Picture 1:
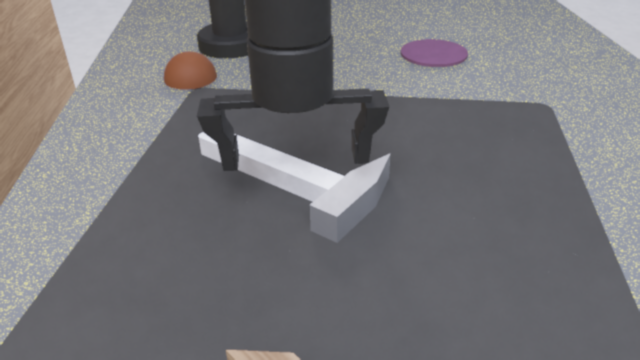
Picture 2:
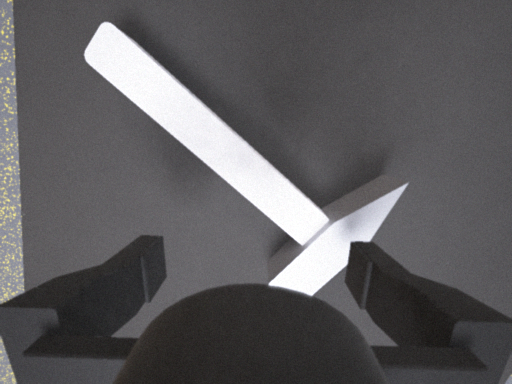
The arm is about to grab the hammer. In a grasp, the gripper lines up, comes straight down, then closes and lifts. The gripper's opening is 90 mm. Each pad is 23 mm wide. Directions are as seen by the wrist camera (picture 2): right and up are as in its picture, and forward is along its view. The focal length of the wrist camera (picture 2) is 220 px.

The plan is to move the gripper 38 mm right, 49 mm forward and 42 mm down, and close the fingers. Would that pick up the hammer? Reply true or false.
false

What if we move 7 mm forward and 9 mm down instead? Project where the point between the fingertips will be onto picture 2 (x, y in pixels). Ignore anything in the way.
[255, 272]

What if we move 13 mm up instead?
[255, 232]

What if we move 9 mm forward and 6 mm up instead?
[256, 242]

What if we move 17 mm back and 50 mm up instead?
[255, 152]

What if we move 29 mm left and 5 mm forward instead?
[200, 256]

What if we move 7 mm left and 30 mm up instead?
[242, 198]

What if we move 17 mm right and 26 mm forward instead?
[283, 246]

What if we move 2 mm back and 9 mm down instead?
[255, 279]
